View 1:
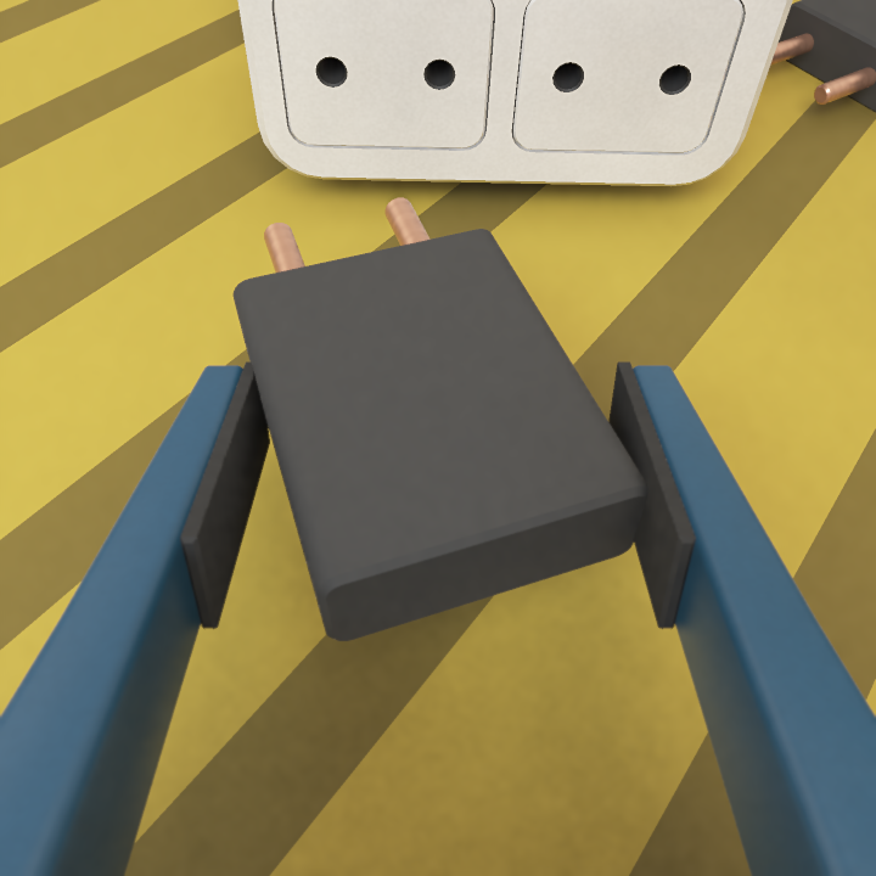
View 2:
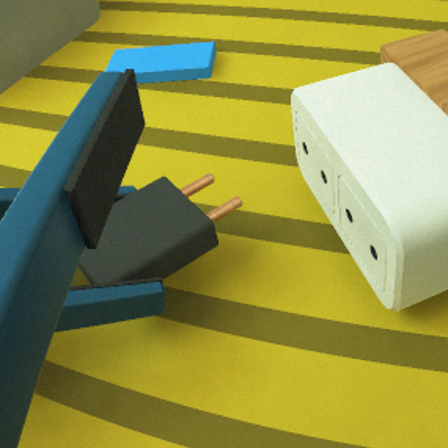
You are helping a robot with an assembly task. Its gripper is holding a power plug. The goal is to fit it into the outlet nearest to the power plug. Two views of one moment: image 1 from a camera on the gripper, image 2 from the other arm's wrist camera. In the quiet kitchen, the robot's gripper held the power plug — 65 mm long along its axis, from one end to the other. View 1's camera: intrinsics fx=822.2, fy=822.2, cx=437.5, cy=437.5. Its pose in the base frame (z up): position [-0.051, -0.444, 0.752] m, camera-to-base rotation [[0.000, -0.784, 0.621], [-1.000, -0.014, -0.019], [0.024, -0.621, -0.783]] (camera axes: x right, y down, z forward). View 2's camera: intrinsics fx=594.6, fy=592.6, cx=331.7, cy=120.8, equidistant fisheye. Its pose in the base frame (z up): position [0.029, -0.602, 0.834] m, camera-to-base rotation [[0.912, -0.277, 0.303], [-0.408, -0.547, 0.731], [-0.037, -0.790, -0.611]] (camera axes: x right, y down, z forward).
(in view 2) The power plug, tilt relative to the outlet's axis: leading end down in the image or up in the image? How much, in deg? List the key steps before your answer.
Leading end at (225, 188)
50 mm back along its center line: (117, 251)
If it were straight, that would be at (105, 225)
The difference has a component of 27.9 px down in the image
At about 2.66 px/mm, that's 27.9 / 2.66 = 10.5 mm
Its tail end leans asin(10.5 / 50) = 12° that way, so its leading end points up in the image
Answer: Up, 12°
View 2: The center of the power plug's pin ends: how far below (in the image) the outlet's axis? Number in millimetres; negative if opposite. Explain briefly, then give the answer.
Leading end at (225, 188), outlet at (314, 162)
Gap along the axis ≈ 35.7 mm
Pushed straight in, it lands at (309, 162)
Its miss has a component of 1.6 px up in the image
Scale that way ≈ 2.49 px/mm
Offset = 1.6 / 2.49 = 0.6 mm
Answer: -0.6
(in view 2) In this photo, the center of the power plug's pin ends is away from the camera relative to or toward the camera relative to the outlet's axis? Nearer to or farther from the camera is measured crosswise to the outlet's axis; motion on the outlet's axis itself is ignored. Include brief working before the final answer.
View 2: leading end at (225, 188), outlet at (314, 162)
View 1: leading end at (338, 220), outlet at (385, 73)
Let g be the gap along the axis, d the offset away from view 2's camera, and s the offset downward in view 2
s ≈ -0.7 mm
In view 2 it looks 36.4 mm out along the axis: 0.97 g + 0.26 d = 36.4
In view 1 it looks -5.5 mm across the axis (right is positive): -0.66 d + 0.75 s = -5.5
Solving: g = 35.5 mm, d = 7.5 mm
Answer: Away
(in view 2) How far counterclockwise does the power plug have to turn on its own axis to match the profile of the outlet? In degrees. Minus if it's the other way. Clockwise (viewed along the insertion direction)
-1
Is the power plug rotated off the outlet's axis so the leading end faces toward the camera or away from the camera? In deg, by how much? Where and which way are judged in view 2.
Away, 15°
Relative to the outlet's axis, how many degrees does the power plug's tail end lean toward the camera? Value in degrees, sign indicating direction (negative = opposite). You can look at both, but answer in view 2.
15
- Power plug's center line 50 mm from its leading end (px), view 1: (446, 465)
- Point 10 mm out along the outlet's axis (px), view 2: (290, 169)
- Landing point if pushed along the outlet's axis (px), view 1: (353, 98)
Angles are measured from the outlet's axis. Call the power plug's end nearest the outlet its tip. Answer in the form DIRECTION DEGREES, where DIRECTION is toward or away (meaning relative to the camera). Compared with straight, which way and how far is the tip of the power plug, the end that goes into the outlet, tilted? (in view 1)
away 4
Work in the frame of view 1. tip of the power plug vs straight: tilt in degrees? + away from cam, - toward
+4°
